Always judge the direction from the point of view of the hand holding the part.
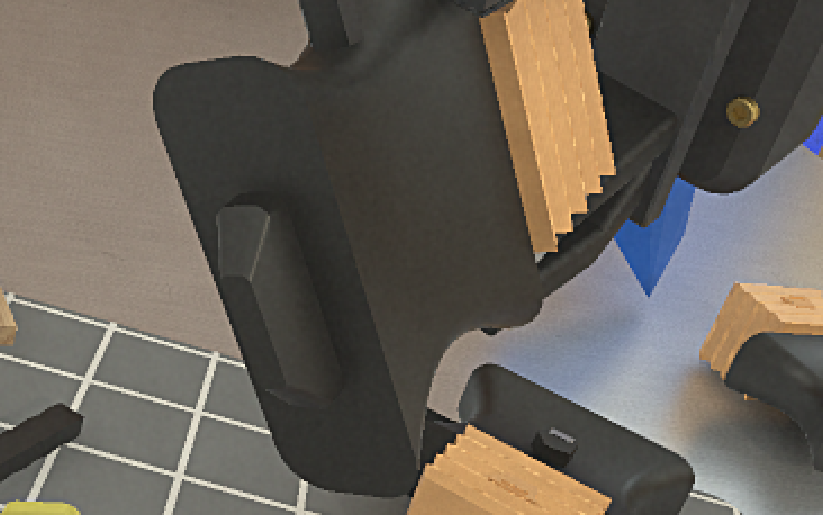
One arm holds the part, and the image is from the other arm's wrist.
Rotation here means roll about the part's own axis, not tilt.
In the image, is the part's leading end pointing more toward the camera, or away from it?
Toward

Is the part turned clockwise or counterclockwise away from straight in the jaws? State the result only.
Clockwise

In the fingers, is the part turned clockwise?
Yes
